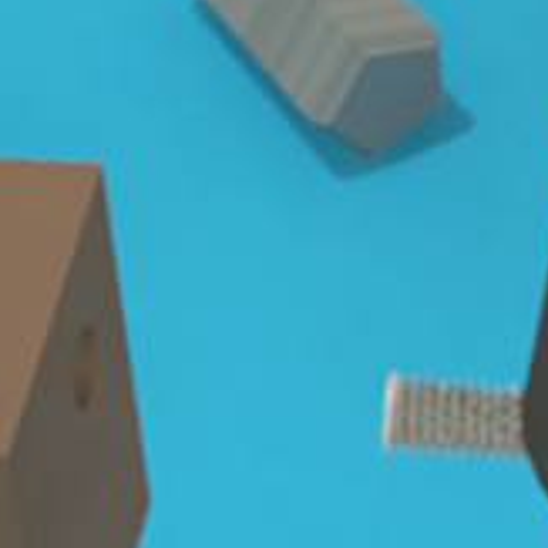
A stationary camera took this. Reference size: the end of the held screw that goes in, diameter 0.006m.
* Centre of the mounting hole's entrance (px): (85,366)
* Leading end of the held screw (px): (387,411)
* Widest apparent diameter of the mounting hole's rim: 86 px
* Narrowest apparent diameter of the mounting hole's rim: 20 px
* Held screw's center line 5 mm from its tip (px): (455,418)
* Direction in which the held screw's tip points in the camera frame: [-1.00, -0.09, 0.01]
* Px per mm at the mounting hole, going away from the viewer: 3.2
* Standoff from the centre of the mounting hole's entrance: 23.6 mm
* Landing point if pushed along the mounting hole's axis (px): (71,394)

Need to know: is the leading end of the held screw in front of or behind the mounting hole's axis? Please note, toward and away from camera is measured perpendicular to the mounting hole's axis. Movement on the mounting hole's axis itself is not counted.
In front

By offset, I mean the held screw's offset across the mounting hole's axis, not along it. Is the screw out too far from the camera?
No

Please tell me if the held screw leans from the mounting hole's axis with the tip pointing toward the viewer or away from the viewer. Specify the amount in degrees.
Toward, 5°

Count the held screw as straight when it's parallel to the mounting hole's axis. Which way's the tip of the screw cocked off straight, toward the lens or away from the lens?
Toward
